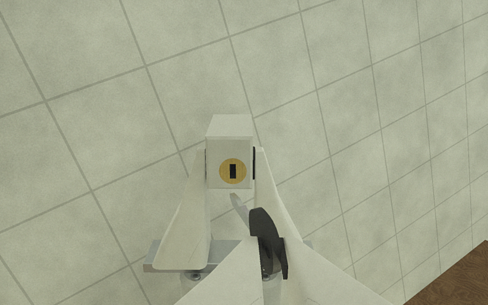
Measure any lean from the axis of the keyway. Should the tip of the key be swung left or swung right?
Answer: It should be swung right.
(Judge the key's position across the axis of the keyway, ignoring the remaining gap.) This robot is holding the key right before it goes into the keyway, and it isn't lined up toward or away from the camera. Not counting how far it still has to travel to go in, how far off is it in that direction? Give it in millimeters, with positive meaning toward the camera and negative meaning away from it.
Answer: -5 mm
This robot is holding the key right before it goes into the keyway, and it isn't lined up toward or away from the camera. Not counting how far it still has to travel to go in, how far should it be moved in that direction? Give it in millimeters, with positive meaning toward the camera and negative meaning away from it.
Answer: +5 mm
